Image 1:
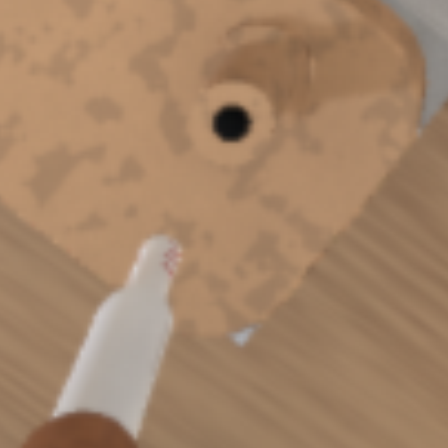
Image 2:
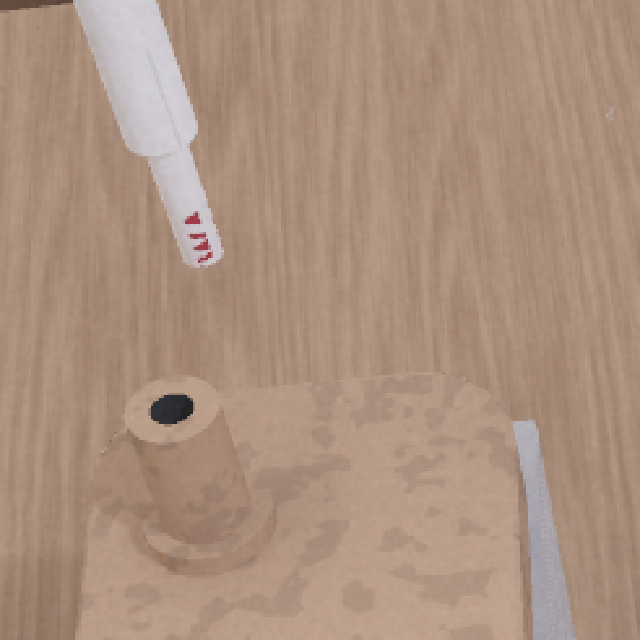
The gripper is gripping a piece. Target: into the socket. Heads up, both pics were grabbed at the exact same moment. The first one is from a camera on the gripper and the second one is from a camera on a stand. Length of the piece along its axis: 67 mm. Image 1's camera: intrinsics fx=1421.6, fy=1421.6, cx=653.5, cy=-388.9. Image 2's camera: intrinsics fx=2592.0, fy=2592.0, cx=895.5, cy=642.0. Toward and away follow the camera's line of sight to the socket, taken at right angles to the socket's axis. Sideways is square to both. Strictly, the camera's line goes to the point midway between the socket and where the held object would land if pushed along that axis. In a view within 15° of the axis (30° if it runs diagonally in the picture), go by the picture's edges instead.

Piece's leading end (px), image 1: (160, 254)
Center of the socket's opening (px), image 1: (231, 123)
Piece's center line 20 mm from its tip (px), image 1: (120, 357)
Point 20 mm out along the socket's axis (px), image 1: (191, 195)
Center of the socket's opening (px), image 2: (171, 409)
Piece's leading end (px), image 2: (203, 255)
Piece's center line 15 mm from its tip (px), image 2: (158, 125)
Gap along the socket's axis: 18.1 mm
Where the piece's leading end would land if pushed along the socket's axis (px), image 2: (244, 390)
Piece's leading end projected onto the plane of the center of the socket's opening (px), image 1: (200, 182)
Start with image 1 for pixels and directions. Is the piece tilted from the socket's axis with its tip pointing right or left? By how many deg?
Left, 4 degrees
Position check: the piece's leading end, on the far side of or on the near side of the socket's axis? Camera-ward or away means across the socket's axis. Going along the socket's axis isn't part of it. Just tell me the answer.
Far side
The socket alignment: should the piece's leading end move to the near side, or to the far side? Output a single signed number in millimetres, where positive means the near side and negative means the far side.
7.4
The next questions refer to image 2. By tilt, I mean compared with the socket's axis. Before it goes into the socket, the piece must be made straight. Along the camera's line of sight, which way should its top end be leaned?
Toward the camera
